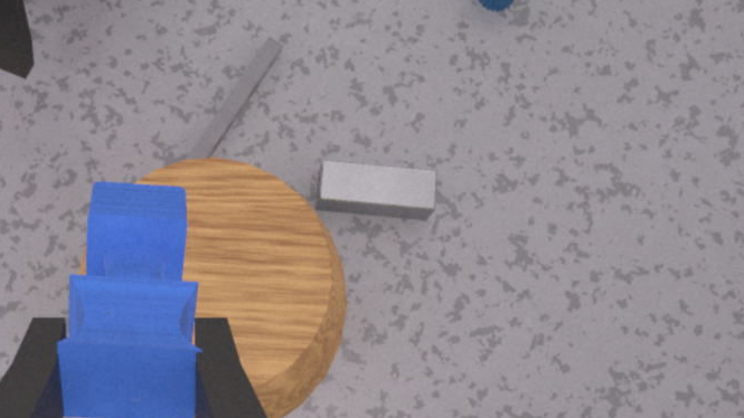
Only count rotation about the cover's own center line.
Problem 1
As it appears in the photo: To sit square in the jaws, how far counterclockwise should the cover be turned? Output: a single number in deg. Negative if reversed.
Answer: +5
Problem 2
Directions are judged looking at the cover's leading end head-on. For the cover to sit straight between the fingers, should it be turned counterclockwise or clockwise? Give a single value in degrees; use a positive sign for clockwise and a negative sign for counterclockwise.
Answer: +5
